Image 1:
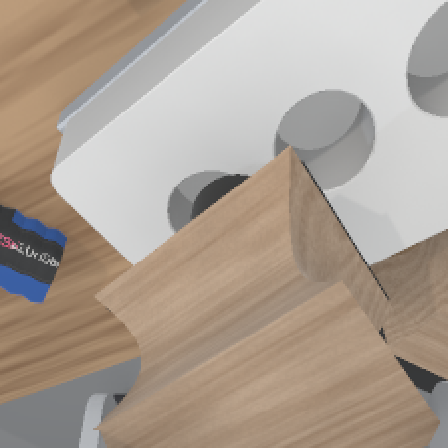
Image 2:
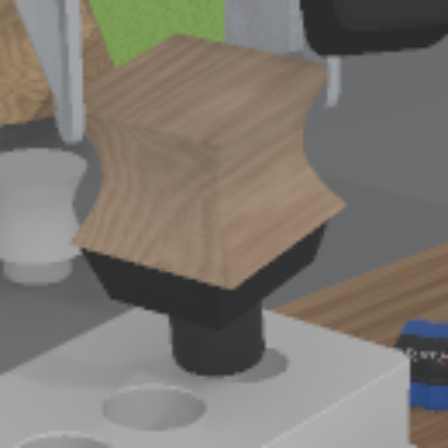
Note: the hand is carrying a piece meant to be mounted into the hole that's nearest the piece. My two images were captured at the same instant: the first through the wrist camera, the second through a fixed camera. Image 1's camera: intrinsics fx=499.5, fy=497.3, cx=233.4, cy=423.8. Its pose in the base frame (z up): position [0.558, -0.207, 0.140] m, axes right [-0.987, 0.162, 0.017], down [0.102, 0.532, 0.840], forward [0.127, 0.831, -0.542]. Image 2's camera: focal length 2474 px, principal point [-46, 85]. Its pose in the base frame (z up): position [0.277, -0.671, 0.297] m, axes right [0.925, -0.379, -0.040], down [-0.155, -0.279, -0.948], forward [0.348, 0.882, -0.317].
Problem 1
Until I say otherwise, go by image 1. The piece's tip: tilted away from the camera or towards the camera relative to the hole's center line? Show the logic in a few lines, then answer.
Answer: Tip at [234, 214]
50 mm back along its center line: [257, 330]
If it were straight, that would be at [238, 340]
The difference has a component of 9.1 px towards the camera
At about 2.88 px/mm, that's 9.1 / 2.88 = 3.2 mm
Its tail end leans asin(3.2 / 50) = 4° that way, so its tip points away from the camera
Answer: Away

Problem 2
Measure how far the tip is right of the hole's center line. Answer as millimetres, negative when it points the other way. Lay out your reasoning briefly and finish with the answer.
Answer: Tip at [234, 214], hole at [213, 214]
Gap along the axis ≈ 4.2 mm
Pushed straight in, it lands at [234, 206]
Its miss has a component of 21.3 px right
Scale that way ≈ 3.3 px/mm
Offset = 21.3 / 3.3 = 6.5 mm
Answer: +6.5

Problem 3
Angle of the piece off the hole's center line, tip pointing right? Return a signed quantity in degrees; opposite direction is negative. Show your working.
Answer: Tip at [234, 214]
50 mm back along its center line: [257, 330]
If it were straight, that would be at [238, 340]
The difference has a component of 18.7 px right
At about 4.17 px/mm, that's 18.7 / 4.17 = 4.5 mm
Its tail end leans asin(4.5 / 50) = 5° that way, so its tip points left
Answer: -5

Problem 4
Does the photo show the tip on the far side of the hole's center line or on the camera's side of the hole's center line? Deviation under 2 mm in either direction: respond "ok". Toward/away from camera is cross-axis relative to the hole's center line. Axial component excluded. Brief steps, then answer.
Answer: Image 1: tip at [234, 214], hole at [213, 214]
Image 2: tip at [218, 354], hole at [237, 361]
Let g be the gap along the axis, d the offset away from image 1's camera, and s the offset to the right in image 1
s ≈ 6.4 mm
In image 1 it looks -0.2 mm out along the axis: 0.56 g + 0.83 d - 0.03 s = -0.2
In image 2 it looks 1.8 mm out along the axis: 0.91 g + 0.4 d - 0.13 s = 1.8
Solving: g = 4.1 mm, d = -2.8 mm
Answer: Camera's side

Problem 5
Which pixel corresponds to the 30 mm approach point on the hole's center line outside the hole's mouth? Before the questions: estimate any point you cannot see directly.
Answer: [212, 281]

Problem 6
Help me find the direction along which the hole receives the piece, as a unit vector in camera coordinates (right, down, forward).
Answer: [-0.02, -0.84, 0.54]

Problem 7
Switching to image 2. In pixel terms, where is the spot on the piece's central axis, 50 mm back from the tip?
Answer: [205, 192]

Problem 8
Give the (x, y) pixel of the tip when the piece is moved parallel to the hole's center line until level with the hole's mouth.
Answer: [219, 368]

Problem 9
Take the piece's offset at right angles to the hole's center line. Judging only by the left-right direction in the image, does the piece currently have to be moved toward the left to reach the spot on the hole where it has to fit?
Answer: No

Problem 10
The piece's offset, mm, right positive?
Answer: -5.2 mm
